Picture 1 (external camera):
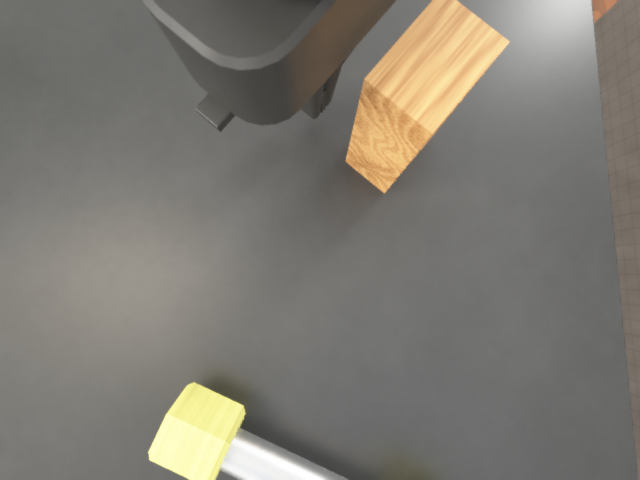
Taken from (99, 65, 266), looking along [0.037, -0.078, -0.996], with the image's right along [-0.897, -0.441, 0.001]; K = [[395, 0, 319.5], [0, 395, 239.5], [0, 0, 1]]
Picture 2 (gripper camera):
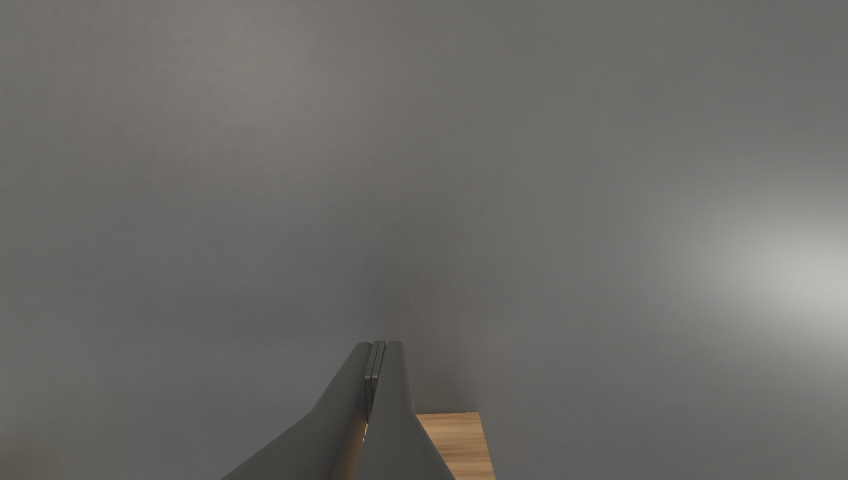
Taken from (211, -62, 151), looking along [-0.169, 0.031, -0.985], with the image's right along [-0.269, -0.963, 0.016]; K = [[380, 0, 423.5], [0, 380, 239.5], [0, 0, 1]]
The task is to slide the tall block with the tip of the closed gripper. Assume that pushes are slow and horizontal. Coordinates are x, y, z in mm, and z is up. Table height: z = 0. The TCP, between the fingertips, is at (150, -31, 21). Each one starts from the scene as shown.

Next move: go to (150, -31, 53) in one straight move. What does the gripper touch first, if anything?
Nothing

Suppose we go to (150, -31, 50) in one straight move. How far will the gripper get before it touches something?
All the way
